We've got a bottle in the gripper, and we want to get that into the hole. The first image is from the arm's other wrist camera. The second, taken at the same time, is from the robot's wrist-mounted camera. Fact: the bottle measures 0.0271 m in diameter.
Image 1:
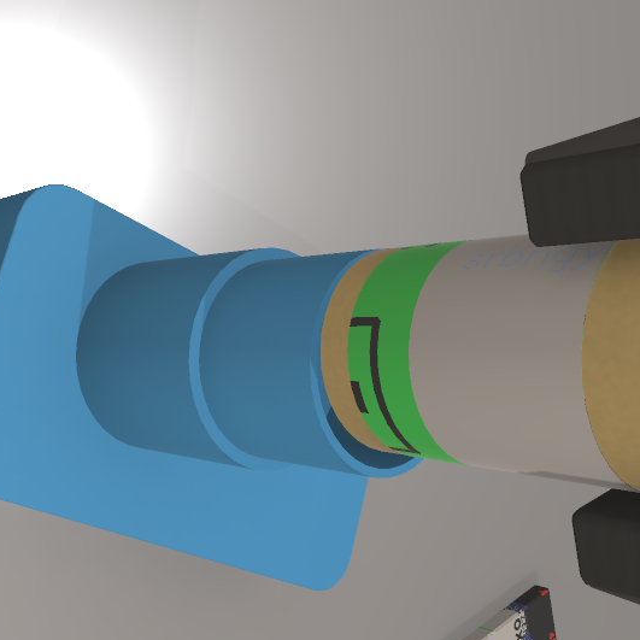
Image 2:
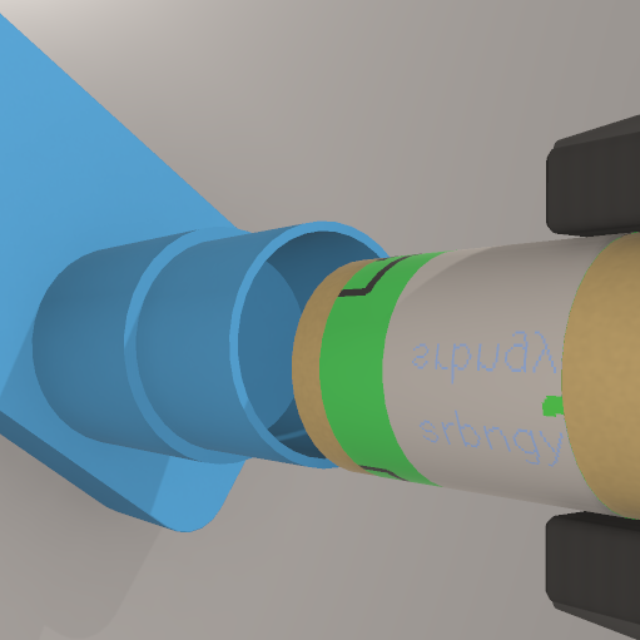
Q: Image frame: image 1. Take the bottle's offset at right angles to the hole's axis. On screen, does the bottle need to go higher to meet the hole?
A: No

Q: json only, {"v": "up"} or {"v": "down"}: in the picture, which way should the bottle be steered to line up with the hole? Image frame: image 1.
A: {"v": "down"}

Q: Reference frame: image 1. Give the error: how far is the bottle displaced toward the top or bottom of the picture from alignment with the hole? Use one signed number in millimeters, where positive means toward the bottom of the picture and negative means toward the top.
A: -2 mm

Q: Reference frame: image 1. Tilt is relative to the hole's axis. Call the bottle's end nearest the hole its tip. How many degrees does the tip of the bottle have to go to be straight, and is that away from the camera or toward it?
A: 3°, toward the camera

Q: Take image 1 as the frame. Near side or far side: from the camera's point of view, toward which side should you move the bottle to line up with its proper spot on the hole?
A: Far side
